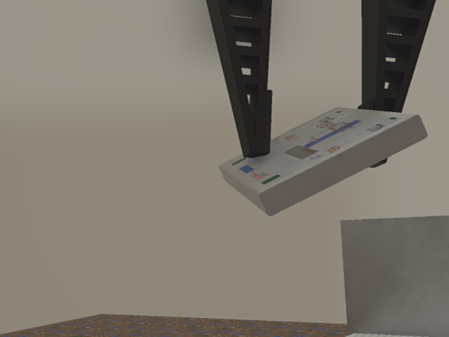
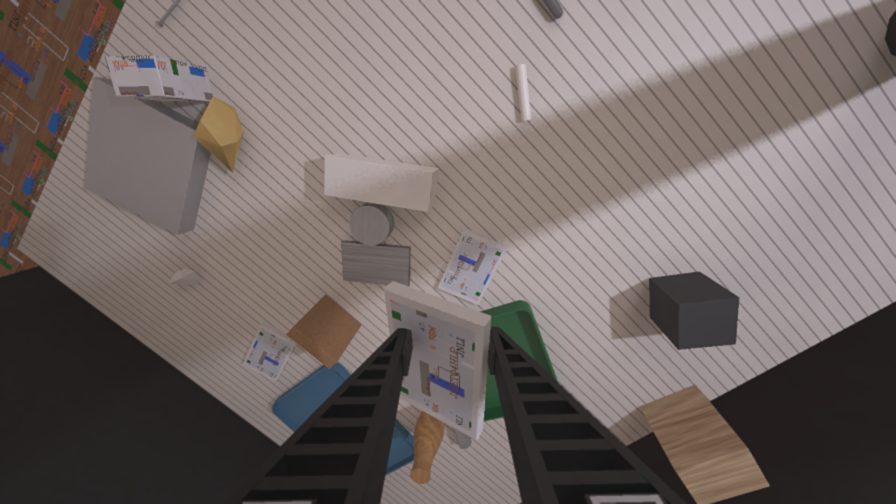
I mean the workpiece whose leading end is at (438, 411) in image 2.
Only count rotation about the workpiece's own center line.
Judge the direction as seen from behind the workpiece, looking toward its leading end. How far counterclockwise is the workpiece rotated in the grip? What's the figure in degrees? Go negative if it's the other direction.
-31
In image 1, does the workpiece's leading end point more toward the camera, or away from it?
Toward
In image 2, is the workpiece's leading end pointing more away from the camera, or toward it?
Away
